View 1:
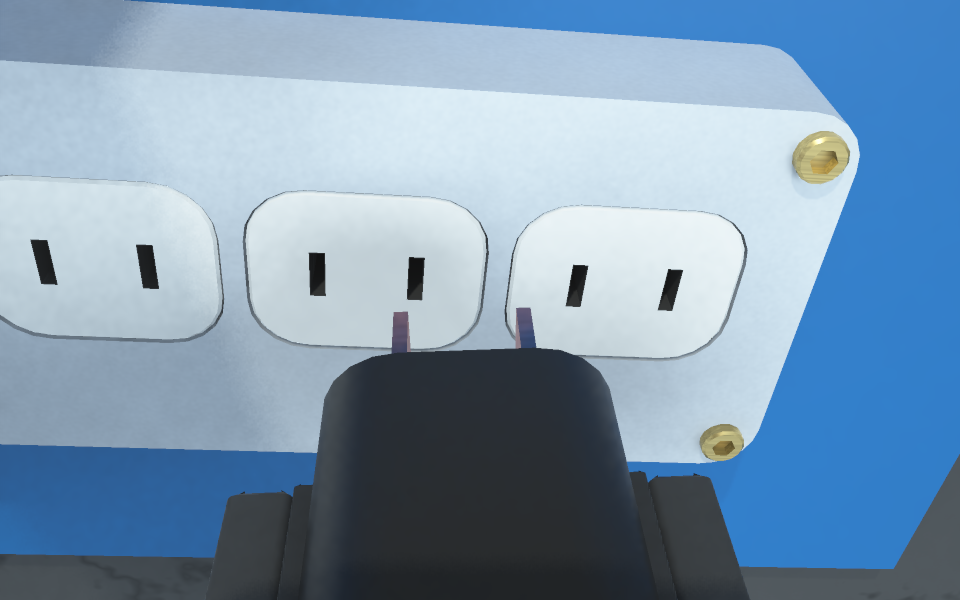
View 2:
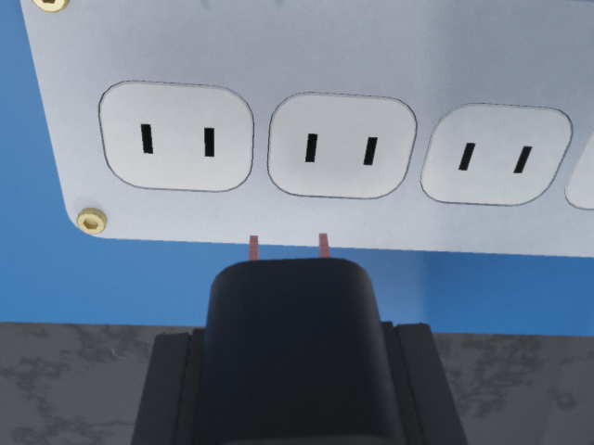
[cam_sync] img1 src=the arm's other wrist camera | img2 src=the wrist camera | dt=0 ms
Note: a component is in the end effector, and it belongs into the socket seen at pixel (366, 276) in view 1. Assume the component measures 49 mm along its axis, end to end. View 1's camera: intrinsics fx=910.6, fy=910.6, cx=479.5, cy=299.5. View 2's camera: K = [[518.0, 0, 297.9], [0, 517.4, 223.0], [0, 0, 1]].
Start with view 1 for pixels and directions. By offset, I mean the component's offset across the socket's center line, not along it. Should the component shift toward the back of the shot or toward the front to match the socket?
Toward the back

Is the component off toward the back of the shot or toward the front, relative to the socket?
Toward the front

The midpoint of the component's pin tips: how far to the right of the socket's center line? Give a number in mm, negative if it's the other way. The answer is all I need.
+11

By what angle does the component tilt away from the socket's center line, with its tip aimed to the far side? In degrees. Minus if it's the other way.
0

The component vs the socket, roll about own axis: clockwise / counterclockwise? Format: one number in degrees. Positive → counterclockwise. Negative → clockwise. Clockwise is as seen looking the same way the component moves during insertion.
+6

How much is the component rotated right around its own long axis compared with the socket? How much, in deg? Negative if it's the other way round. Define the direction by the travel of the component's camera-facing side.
-6

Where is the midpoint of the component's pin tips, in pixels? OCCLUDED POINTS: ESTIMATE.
(462, 331)

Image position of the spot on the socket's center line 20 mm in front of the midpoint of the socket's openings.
(357, 380)

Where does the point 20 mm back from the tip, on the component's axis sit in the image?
(469, 473)

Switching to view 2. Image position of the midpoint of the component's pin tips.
(288, 246)

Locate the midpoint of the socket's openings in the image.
(341, 149)

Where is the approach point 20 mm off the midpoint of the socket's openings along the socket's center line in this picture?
(353, 203)

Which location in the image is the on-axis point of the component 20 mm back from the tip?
(292, 327)

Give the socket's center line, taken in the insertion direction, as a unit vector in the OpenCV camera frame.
[-0.05, -0.60, 0.80]

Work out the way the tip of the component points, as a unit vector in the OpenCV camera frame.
[-0.05, -0.60, 0.80]

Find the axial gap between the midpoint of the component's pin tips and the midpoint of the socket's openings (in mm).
22 mm

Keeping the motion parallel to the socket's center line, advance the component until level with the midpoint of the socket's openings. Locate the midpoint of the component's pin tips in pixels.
(285, 183)

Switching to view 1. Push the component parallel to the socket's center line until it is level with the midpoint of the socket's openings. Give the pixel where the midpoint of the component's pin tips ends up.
(457, 221)
